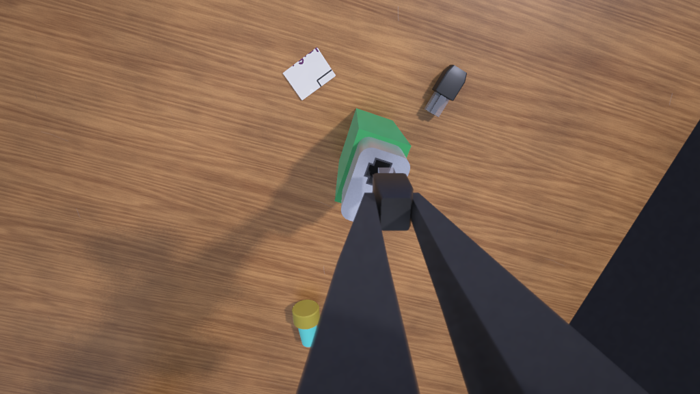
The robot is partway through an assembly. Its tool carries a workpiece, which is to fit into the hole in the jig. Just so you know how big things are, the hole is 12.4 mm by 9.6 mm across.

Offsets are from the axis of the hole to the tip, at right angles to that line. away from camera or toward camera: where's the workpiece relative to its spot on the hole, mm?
toward camera, 3 mm
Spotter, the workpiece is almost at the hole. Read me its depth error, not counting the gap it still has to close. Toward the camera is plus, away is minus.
+3 mm
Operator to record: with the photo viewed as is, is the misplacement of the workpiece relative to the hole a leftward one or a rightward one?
Rightward
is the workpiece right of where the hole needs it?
yes
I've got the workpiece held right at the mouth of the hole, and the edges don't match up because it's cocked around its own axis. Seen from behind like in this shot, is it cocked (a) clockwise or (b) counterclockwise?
b
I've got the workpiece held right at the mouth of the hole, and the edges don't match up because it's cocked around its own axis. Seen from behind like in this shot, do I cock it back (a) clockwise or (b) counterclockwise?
a
